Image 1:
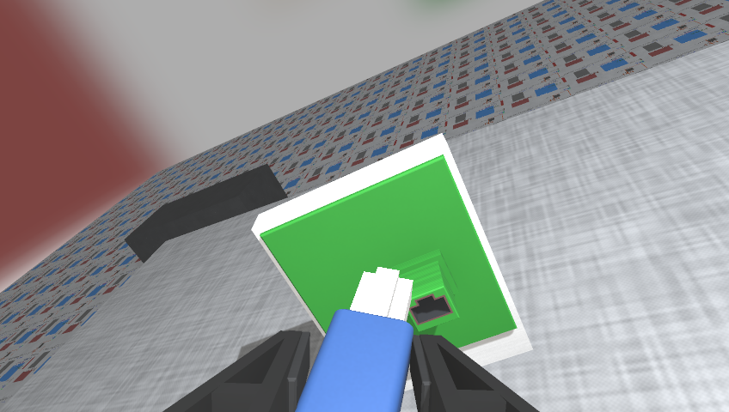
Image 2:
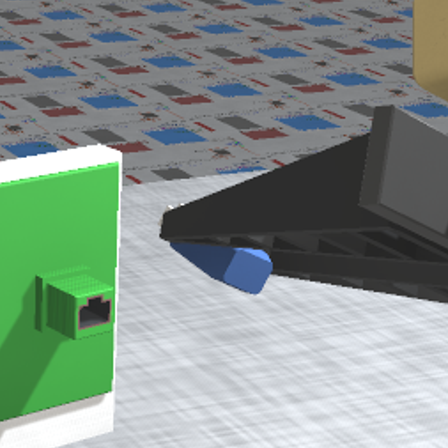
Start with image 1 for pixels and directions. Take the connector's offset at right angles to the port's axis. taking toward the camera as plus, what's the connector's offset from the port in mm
+40.9 mm

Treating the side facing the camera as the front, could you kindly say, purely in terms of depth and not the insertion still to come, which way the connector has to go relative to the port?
Toward the back

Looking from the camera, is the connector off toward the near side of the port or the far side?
Near side

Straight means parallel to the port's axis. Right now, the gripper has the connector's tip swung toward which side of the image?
Right

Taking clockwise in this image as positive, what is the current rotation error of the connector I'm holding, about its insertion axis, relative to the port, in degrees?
+27°

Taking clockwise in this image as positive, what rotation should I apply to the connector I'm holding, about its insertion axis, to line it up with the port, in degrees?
-27°

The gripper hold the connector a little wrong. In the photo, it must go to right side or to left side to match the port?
Right side

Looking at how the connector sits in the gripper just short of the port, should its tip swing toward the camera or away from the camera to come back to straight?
Its tip should swing 5° away from the camera.

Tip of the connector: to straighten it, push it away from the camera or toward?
Away

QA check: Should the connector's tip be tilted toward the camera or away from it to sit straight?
The tip should be tilted 5° away from the camera.
